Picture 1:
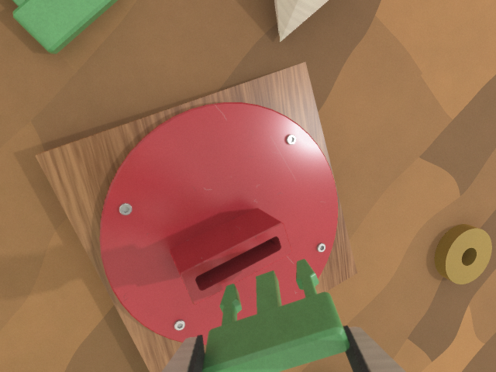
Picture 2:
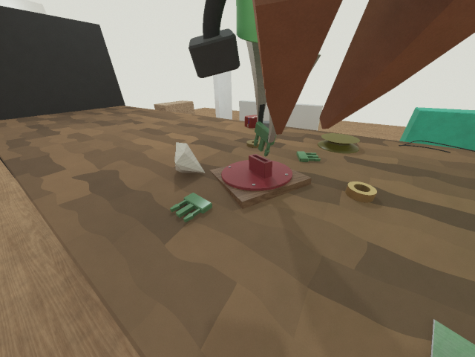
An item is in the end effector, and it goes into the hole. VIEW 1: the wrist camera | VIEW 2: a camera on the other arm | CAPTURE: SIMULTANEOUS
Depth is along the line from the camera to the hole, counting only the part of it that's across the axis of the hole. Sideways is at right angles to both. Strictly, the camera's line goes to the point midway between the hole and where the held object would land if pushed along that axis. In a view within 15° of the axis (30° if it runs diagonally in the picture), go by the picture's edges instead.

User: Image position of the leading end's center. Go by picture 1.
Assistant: [267, 277]

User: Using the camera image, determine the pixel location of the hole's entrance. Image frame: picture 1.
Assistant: [240, 262]

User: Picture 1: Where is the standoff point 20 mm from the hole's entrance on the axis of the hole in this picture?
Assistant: [263, 288]

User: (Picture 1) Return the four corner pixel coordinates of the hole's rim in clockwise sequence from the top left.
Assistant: [194, 277], [277, 235], [282, 248], [200, 292]

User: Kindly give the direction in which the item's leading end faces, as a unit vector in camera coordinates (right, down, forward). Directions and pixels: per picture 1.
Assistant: [0.02, -0.29, 0.96]

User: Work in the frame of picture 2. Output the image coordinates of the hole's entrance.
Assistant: [259, 158]

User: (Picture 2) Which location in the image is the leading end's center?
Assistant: [260, 150]

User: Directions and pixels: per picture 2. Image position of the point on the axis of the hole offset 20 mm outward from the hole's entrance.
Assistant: [259, 144]

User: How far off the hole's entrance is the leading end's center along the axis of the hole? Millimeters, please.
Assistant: 9.8 mm

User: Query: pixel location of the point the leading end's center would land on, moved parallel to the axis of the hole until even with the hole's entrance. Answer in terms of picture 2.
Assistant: [260, 156]

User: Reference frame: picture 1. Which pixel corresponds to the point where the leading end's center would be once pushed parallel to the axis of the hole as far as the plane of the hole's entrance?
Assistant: [255, 266]

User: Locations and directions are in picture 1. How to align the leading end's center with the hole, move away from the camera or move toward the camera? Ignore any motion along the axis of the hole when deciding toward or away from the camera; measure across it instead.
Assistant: Toward

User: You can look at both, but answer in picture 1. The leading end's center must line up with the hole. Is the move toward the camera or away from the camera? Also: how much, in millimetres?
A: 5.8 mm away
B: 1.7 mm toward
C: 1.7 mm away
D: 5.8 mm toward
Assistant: D

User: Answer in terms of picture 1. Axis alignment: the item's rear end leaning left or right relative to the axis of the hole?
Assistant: Left

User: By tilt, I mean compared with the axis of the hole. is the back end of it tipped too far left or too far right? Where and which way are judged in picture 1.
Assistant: left

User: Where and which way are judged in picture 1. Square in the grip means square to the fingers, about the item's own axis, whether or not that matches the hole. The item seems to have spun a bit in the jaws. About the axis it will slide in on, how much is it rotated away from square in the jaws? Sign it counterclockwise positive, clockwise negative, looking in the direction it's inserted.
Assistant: 17.0°

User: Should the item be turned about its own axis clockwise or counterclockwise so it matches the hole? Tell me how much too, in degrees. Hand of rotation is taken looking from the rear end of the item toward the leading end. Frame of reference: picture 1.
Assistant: 4.3° clockwise

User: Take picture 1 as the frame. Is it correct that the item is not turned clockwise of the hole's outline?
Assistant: Yes

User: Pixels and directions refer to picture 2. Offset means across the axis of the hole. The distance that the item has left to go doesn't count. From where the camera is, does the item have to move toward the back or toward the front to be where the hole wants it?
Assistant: front
